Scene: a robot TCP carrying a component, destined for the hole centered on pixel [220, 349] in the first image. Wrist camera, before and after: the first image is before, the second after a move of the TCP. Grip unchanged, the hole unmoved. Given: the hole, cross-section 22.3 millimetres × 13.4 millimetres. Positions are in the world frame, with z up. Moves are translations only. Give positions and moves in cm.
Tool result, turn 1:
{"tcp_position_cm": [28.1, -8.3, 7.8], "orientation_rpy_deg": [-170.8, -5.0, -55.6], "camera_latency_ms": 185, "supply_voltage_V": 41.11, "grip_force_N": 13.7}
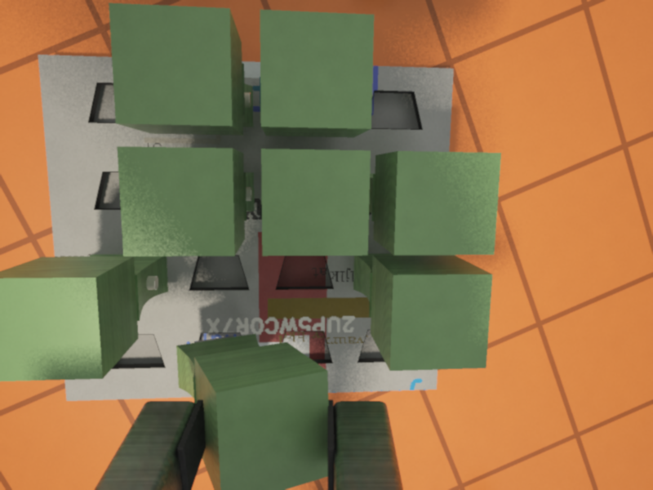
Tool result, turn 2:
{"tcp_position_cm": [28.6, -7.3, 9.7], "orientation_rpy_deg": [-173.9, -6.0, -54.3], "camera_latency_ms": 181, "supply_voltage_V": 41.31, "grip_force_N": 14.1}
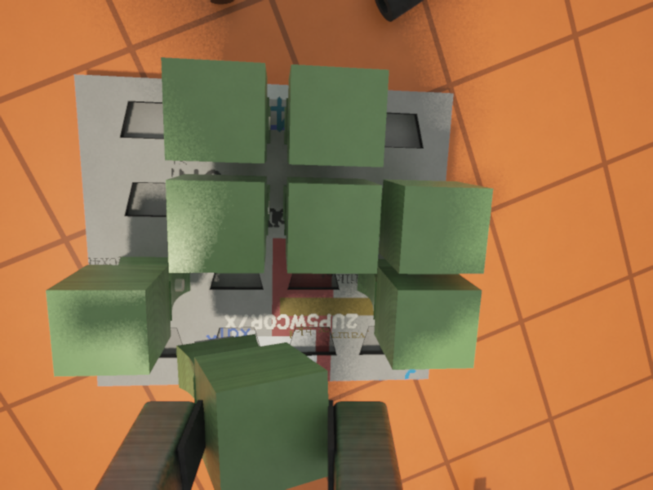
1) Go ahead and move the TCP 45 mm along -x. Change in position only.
[-4.5, 0.0, 0.0]

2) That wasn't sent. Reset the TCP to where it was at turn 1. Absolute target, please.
[28.1, -8.3, 7.8]
